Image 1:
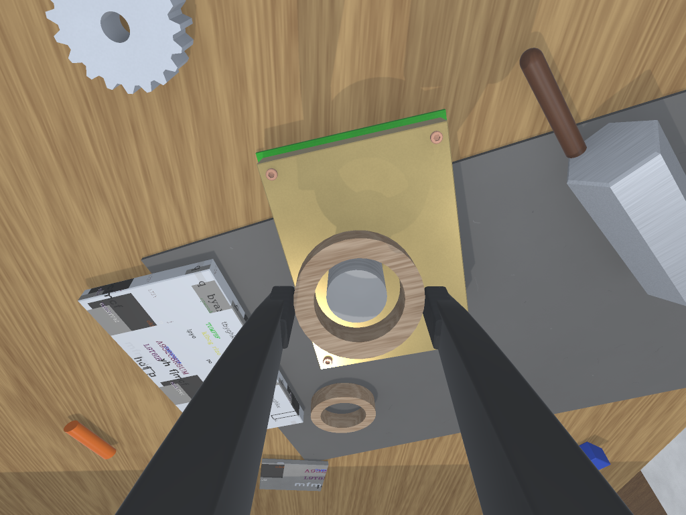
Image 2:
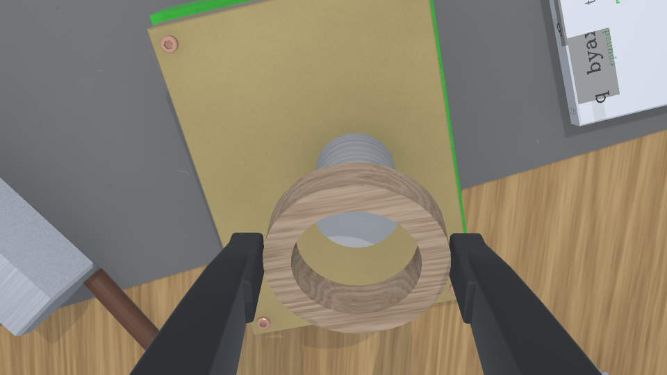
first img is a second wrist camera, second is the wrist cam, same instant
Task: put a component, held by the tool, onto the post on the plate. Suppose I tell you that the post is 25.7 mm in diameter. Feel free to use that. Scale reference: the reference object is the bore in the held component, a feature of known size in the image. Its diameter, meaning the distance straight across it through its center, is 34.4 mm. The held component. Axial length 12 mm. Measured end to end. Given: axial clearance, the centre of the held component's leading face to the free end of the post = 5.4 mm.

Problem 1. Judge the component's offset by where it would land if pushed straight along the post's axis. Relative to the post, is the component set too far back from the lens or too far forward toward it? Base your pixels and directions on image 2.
Too far back from the lens, 6.8 mm.
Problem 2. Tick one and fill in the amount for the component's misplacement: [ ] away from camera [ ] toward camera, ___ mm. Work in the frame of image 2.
Away from camera, 6.8 mm
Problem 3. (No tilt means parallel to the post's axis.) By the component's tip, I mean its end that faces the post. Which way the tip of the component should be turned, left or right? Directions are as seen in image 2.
It should be turned to the left.
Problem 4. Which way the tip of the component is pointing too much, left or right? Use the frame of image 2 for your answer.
It points too much to the right.
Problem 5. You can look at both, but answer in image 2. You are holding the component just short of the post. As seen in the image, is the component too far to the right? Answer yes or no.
No
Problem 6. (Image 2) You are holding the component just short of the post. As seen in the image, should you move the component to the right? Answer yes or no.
Yes
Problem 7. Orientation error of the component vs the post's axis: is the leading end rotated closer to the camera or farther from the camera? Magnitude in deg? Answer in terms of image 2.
Closer, 7°
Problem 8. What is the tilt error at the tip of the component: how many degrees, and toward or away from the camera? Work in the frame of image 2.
7° toward the camera
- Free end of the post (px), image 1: (356, 297)
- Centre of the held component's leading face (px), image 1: (357, 289)
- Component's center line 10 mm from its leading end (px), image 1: (359, 299)
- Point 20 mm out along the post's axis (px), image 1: (357, 324)
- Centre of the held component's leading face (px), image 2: (356, 238)
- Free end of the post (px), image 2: (357, 208)
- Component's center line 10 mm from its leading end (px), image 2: (356, 260)
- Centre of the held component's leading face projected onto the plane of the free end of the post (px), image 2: (356, 229)
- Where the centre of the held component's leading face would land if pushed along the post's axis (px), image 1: (357, 283)
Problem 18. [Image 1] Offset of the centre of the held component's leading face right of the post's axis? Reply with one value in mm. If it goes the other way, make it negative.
0.5
